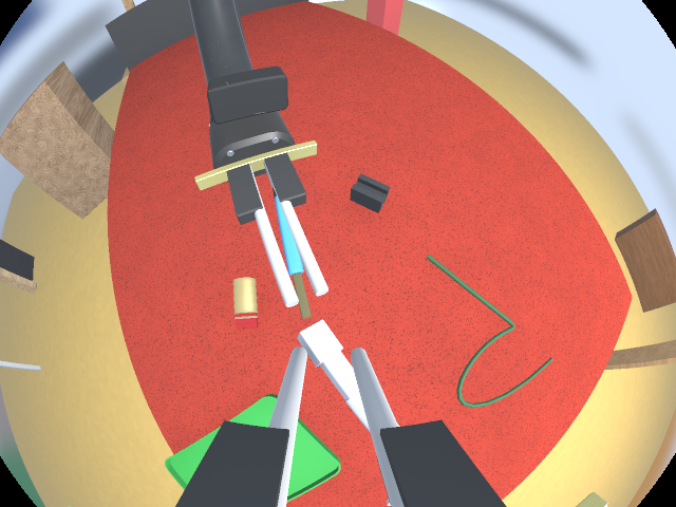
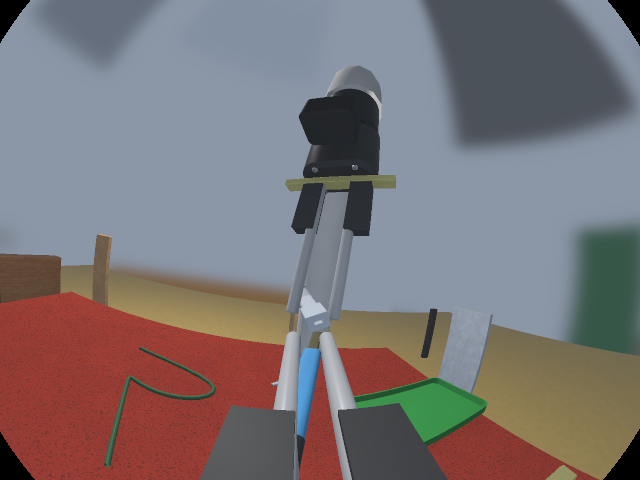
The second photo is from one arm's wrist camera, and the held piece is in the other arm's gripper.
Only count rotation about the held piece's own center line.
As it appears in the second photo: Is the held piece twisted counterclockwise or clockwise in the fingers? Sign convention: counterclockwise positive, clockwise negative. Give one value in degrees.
16
